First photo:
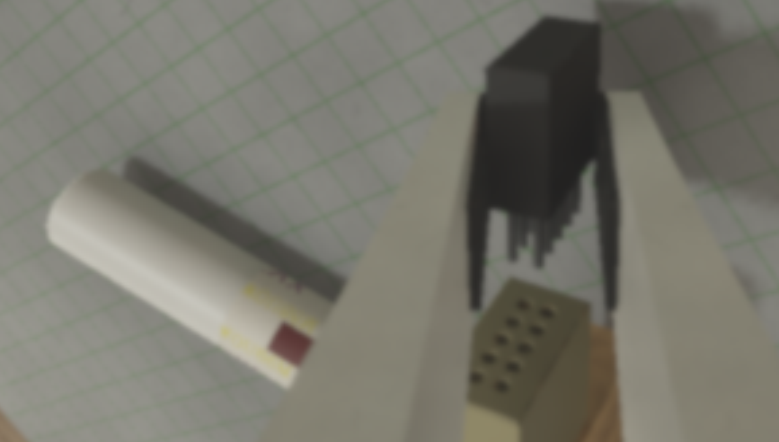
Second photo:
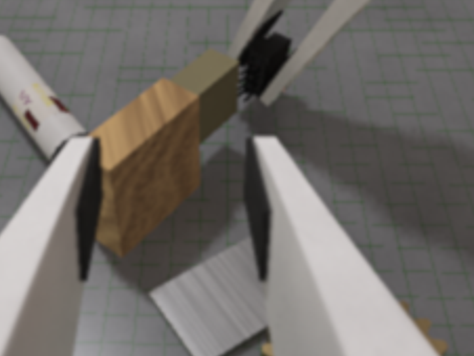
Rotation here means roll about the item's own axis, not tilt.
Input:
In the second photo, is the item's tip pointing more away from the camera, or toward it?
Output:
Toward
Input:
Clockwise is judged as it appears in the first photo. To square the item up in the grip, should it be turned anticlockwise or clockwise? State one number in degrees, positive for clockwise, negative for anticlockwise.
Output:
-22
